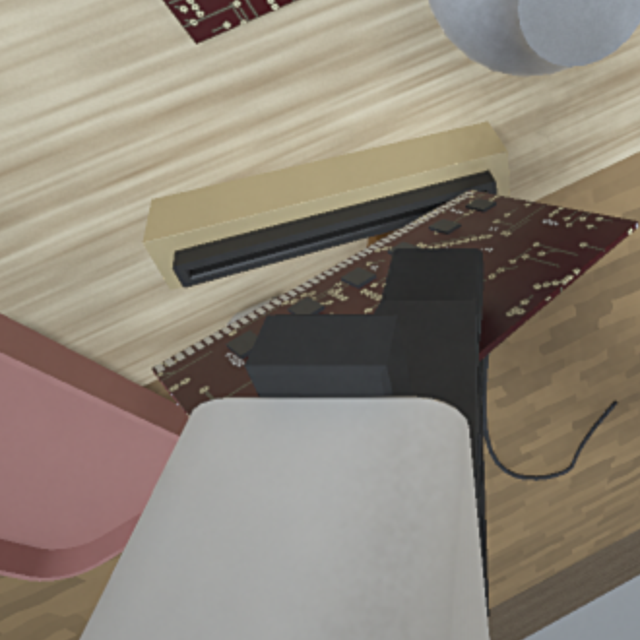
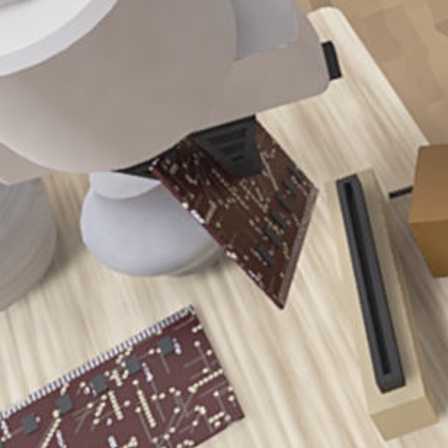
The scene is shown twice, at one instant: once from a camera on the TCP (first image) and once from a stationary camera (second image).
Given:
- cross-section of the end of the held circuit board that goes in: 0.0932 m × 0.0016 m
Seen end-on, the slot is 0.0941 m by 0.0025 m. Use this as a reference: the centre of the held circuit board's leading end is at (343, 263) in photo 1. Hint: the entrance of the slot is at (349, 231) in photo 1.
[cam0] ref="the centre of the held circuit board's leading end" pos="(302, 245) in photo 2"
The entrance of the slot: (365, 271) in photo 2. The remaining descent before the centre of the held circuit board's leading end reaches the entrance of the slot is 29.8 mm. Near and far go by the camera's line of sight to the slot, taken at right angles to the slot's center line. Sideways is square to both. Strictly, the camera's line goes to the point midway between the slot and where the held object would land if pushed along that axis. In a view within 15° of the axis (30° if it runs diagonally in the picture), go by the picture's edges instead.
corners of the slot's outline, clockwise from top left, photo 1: (194, 270), (483, 192), (483, 198), (197, 276)
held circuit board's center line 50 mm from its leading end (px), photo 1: (466, 314)
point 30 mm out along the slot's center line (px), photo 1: (364, 299)
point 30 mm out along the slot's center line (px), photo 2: (342, 225)
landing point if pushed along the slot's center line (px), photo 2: (327, 289)
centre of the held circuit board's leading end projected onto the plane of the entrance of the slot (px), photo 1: (330, 196)
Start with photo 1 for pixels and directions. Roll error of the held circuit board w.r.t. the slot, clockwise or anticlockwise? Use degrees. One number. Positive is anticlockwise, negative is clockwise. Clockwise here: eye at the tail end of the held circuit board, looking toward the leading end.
-2
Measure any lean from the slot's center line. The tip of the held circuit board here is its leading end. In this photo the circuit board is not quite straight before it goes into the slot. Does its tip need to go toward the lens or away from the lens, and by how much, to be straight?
Toward the lens, 23°
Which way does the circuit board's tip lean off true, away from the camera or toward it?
Away
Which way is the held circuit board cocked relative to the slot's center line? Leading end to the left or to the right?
left
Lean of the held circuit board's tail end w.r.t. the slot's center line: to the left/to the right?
right
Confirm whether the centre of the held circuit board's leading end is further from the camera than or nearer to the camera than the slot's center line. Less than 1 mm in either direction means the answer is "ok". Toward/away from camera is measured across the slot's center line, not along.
nearer
